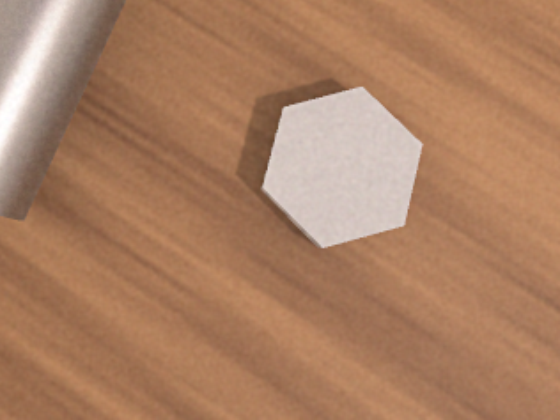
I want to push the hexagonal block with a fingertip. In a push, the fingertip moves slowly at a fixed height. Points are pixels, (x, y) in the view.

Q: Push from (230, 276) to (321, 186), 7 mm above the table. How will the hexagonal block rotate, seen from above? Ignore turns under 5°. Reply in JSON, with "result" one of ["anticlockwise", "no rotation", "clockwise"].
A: {"result": "no rotation"}
